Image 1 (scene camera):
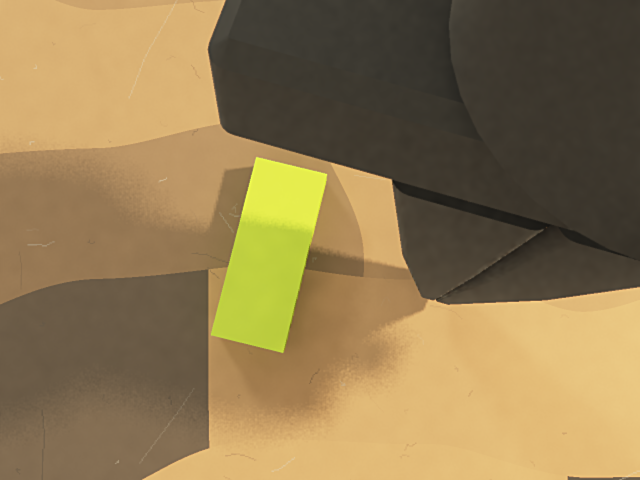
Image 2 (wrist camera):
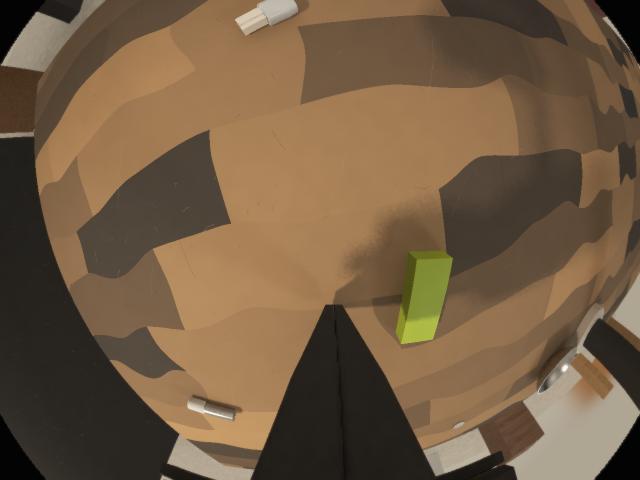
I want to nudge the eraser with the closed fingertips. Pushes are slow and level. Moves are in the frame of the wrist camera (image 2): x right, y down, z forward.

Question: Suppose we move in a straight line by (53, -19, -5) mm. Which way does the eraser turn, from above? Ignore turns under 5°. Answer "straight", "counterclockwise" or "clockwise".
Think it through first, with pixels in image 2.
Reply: The push goes from (333, 309) to (422, 276).
In image 2, it goes mostly right.
The center of mass is at (422, 299).
The push's line passes above the center of mass.
Pushing right, above the center of mass, turns it clockwise.
Answer: clockwise
